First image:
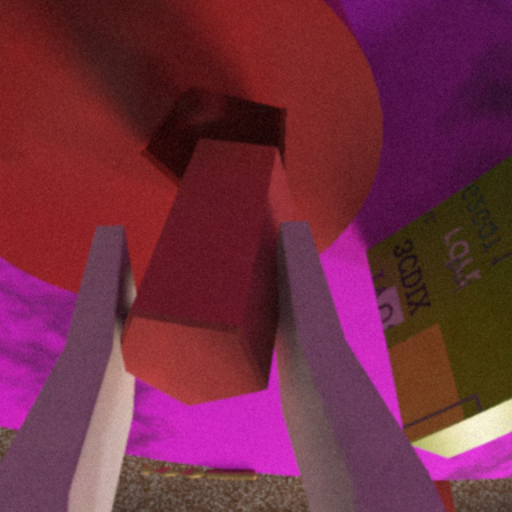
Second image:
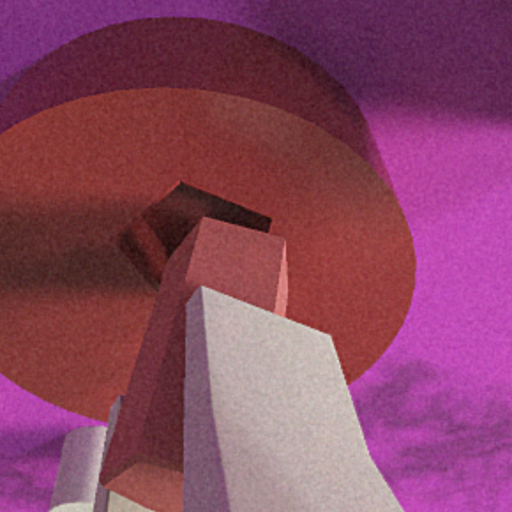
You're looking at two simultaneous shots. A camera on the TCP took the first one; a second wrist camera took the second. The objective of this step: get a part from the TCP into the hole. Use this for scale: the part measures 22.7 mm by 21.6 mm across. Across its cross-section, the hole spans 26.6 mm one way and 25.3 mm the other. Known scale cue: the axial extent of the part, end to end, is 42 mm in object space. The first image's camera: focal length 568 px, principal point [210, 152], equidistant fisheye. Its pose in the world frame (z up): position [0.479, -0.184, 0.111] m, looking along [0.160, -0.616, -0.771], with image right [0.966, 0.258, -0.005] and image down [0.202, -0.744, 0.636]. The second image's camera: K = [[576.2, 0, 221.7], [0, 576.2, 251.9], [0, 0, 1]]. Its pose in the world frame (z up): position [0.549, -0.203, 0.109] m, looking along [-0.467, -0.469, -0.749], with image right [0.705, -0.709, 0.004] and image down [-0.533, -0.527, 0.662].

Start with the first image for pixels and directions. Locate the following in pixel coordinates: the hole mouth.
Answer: [219, 148]
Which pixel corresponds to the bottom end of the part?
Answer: [236, 183]
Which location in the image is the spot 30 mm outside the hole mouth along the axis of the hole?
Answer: [220, 277]
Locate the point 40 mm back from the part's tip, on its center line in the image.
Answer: [188, 355]
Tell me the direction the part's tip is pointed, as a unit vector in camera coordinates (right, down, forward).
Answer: [0.20, -0.55, 0.81]
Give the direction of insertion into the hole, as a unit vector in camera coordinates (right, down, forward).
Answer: [0.01, -0.64, 0.77]
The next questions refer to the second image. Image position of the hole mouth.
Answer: [195, 248]
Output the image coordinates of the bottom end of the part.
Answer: [233, 260]
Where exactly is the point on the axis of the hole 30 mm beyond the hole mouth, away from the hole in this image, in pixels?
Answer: [189, 385]
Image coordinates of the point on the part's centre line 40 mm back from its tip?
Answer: [184, 483]
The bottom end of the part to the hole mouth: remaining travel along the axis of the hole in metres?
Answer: 0.0032 m
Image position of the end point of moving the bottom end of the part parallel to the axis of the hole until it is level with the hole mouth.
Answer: [232, 248]
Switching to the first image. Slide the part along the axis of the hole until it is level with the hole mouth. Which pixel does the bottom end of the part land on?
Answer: [236, 172]
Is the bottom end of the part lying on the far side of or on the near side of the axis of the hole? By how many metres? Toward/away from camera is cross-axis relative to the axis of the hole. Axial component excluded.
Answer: far side, 0.0059 m
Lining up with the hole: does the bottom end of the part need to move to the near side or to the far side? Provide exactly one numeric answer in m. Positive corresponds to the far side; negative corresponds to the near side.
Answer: -0.0059
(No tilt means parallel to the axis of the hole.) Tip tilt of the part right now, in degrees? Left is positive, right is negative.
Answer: -11°
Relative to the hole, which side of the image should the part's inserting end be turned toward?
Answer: Left
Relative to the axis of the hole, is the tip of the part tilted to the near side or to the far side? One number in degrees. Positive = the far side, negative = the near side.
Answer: 6
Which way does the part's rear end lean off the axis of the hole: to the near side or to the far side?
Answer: near side
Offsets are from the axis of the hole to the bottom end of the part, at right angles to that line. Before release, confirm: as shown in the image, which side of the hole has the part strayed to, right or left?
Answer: Right
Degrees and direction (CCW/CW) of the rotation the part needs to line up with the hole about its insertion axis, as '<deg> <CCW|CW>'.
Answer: 15 CW
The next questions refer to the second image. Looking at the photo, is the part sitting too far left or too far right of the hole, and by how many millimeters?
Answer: Too far right, 6.7 mm
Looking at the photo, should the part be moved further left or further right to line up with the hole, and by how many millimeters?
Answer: Further left, 6.7 mm
